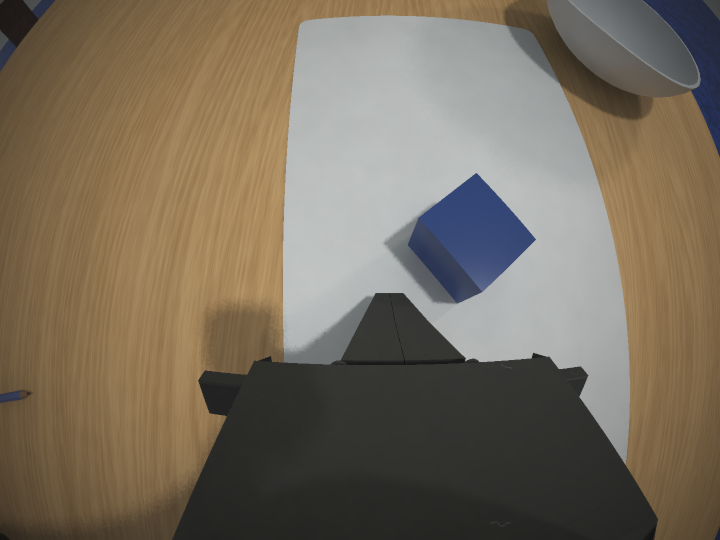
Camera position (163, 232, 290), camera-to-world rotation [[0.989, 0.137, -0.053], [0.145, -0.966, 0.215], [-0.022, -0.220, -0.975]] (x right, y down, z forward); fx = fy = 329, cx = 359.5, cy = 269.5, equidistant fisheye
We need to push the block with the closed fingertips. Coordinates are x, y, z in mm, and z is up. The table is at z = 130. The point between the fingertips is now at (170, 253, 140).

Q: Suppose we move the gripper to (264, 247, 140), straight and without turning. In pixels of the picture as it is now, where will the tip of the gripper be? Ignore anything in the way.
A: (564, 333)

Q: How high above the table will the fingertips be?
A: 10 mm

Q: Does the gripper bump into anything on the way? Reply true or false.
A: false
